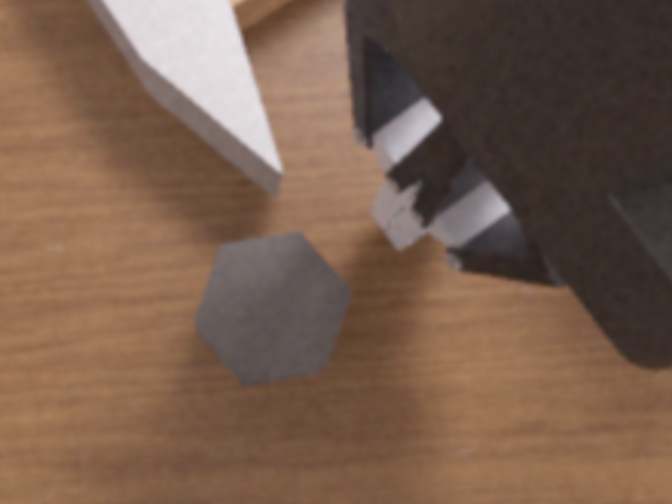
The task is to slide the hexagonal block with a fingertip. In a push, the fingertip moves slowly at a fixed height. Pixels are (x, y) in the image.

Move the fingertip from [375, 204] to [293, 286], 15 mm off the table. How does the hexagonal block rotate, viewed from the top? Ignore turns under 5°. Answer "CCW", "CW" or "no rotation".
no rotation
